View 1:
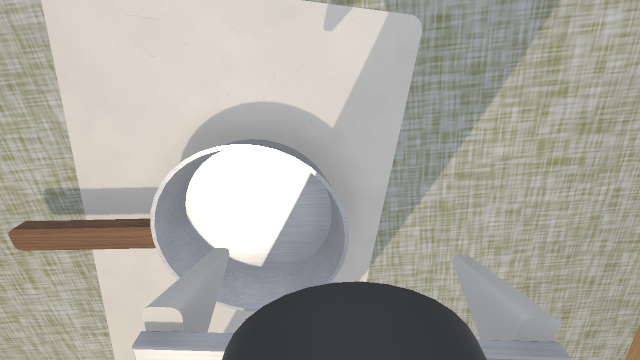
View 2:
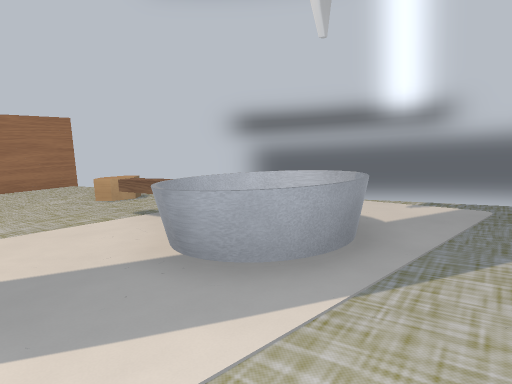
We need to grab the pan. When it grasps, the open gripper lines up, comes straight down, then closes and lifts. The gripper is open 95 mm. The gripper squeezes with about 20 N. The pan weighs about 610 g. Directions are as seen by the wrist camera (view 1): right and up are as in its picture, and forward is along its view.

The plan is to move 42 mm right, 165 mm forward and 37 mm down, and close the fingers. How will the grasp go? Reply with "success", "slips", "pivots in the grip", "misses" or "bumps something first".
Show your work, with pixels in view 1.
Open fingertips: (323, 252) and (425, 255)
Their height above the table: 27 mm
Way in: clear.
The fingers overlap it by 18 mm from their tips.
Width at the pads: 8 mm
Once gripped, the pads press on it about 15° from head-on.
Weight: about 610 g
Center of mass: (247, 220), 88 mm horizontally from the middle of where it's gripped
That's more twist than the pads can resist.
Answer: pivots in the grip
